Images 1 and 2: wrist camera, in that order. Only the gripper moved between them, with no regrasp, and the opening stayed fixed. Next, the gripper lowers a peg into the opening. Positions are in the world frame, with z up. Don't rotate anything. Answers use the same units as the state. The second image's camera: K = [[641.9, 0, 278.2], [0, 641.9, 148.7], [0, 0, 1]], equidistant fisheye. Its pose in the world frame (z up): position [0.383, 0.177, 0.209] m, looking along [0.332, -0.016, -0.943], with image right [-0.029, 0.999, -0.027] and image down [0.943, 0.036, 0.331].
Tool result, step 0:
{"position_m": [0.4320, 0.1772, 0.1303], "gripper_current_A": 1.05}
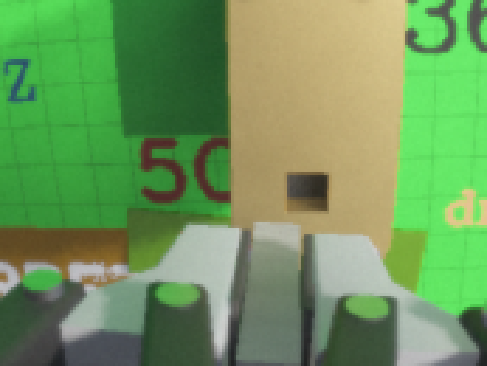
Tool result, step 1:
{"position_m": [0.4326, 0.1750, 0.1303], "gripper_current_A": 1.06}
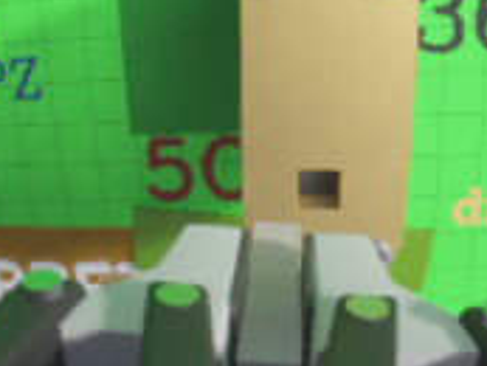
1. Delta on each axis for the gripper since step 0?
[0.0006, -0.0022, 0.0000]
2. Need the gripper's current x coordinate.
0.4326 m
